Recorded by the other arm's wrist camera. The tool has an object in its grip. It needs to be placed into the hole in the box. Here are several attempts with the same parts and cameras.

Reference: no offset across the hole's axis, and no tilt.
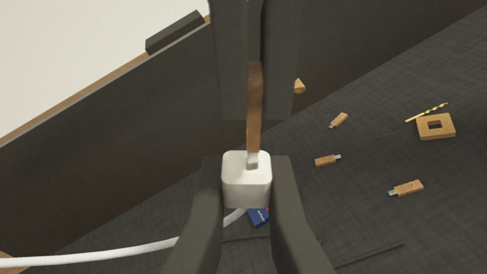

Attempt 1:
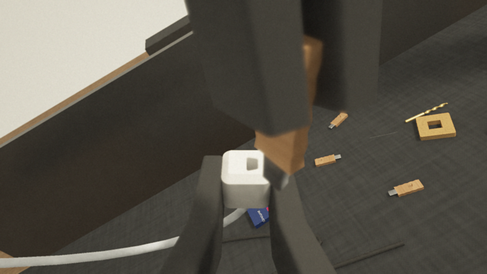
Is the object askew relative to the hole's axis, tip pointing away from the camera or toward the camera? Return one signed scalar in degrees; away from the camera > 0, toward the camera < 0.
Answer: -1.0
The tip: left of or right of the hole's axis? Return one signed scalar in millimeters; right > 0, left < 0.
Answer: 6.7
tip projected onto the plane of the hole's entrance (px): (269, 233)
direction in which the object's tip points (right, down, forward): [0.01, 0.77, 0.64]

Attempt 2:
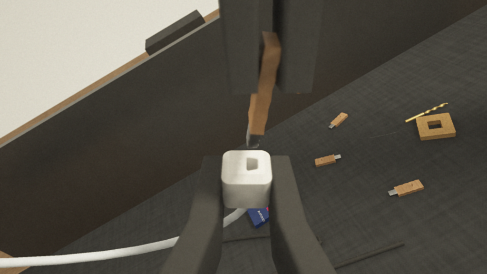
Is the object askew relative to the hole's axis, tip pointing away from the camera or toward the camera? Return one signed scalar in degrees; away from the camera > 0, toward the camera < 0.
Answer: -2.7
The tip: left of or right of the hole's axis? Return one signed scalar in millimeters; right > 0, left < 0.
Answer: -0.2
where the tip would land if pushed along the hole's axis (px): (251, 168)
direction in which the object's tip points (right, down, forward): [-0.12, 0.78, 0.62]

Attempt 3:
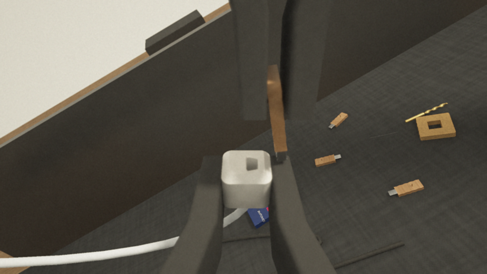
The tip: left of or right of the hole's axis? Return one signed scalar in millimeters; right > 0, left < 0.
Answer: 9.9
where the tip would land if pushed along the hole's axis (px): (281, 157)
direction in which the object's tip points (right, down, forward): [0.16, 0.75, 0.65]

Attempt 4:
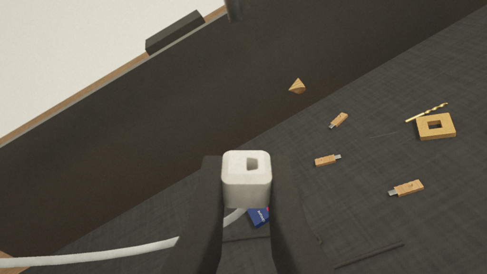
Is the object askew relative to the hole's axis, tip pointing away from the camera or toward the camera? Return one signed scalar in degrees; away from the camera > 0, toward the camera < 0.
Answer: 0.7
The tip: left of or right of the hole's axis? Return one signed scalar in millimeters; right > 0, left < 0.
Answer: -3.4
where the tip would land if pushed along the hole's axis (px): (242, 165)
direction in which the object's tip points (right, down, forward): [0.26, 0.72, 0.64]
